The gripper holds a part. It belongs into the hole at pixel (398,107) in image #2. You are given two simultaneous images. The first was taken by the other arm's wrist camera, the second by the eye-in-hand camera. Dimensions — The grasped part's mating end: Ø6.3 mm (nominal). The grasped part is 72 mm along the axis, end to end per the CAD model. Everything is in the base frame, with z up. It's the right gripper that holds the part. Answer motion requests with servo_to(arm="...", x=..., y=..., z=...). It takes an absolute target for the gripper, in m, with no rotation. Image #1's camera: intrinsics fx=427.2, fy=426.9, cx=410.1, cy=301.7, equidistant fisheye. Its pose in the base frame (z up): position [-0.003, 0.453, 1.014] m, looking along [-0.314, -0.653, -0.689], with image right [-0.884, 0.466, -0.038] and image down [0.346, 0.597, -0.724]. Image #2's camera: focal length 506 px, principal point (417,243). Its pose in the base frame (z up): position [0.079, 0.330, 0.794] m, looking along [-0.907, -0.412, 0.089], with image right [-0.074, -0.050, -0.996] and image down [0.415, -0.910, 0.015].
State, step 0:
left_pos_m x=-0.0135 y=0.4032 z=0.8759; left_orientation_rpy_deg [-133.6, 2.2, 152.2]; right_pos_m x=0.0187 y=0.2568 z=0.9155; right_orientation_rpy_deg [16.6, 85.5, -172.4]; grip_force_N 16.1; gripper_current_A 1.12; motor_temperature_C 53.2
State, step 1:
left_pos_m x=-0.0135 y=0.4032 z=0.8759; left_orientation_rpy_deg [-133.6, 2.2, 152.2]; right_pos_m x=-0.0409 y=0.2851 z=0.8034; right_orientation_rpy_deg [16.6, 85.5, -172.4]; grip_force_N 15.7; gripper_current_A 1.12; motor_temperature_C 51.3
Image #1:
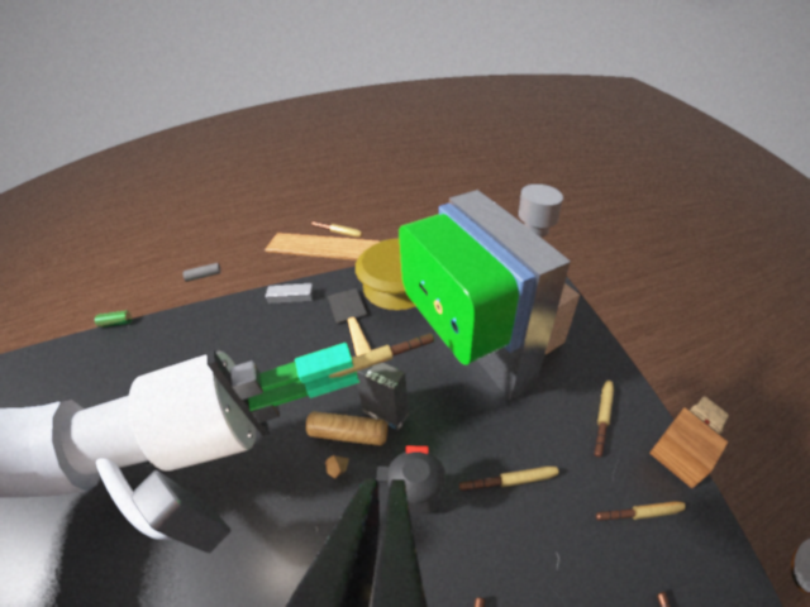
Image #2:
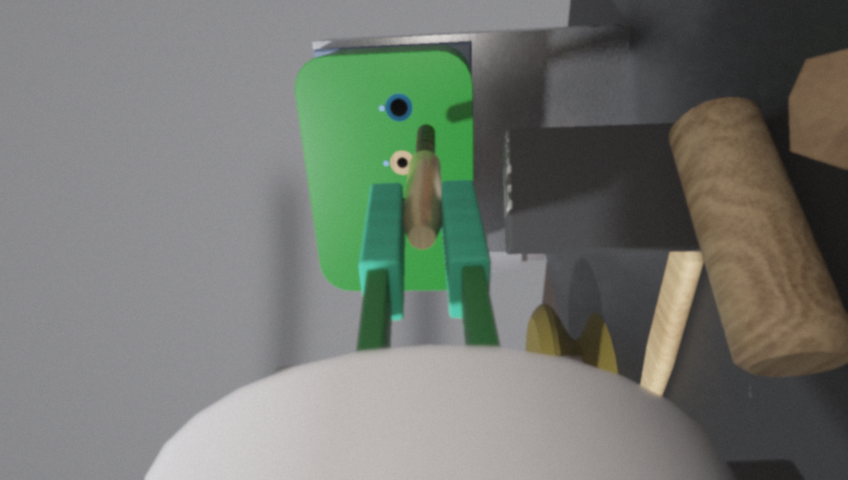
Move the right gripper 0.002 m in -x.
servo_to(arm="right", x=-0.0429, y=0.2851, z=0.8034)
